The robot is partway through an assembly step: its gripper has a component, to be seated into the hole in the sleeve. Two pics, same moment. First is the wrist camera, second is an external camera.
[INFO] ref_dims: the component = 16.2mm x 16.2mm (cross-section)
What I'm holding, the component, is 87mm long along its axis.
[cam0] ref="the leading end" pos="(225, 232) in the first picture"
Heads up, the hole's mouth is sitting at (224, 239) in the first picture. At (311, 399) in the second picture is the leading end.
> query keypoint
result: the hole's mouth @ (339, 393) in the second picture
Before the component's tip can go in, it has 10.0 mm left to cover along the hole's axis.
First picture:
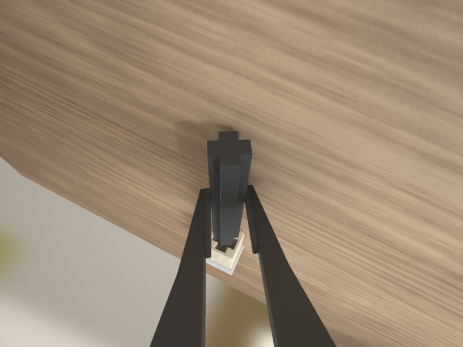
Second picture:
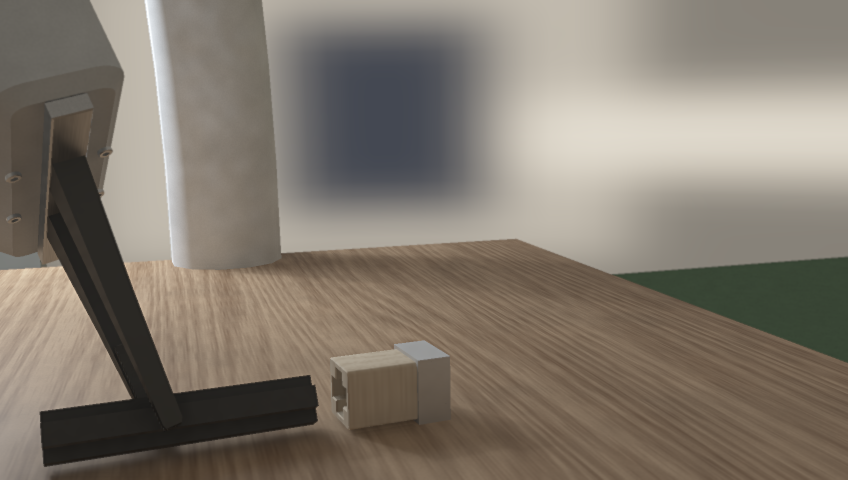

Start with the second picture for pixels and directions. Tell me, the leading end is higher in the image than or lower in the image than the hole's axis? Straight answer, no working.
lower
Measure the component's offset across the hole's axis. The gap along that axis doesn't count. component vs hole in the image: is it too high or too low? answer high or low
low
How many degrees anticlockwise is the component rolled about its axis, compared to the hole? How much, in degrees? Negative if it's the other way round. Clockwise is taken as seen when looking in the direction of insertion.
29
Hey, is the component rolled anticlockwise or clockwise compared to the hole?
anticlockwise
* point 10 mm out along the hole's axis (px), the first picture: (225, 234)
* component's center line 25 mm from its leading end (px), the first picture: (226, 217)
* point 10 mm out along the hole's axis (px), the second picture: (311, 397)
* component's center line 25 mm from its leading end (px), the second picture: (240, 410)
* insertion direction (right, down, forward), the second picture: [0.92, -0.07, 0.38]
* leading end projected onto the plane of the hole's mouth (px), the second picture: (339, 395)
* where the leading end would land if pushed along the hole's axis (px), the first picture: (225, 238)
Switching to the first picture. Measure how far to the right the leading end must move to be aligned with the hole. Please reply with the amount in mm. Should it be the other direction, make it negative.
-0.4
